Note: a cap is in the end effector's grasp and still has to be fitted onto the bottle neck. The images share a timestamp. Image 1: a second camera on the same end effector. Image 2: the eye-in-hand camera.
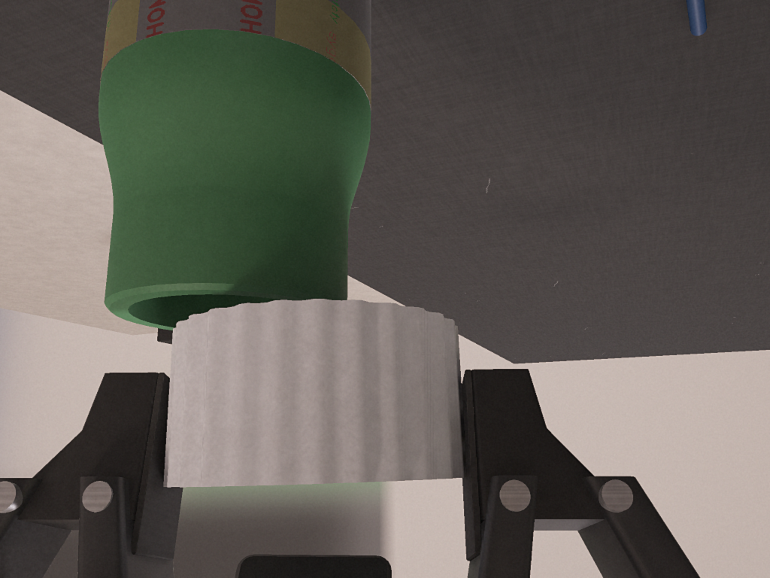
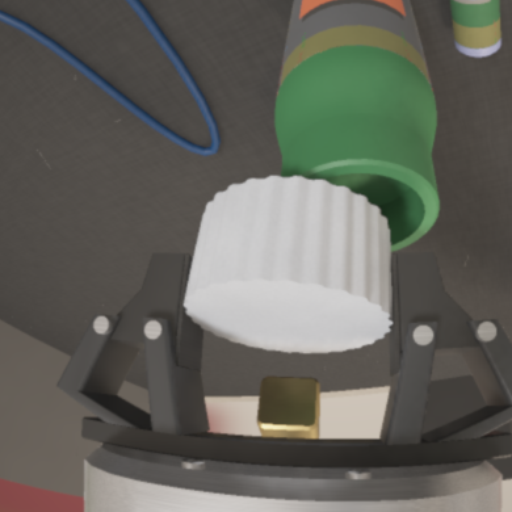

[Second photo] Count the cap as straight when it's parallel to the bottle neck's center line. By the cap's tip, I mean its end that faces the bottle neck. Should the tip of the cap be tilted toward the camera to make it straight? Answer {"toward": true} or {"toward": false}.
{"toward": false}
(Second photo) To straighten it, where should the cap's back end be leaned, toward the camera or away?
It should be leaned toward the camera.
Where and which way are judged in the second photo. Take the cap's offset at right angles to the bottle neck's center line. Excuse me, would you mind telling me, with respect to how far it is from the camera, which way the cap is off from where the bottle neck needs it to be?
Too far from the camera
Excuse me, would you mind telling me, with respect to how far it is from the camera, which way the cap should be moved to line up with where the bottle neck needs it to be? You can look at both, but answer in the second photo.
Nearer the camera
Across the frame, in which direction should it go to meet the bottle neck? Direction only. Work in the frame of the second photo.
right
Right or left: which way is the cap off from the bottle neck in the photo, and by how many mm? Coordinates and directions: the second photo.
Left, 17 mm
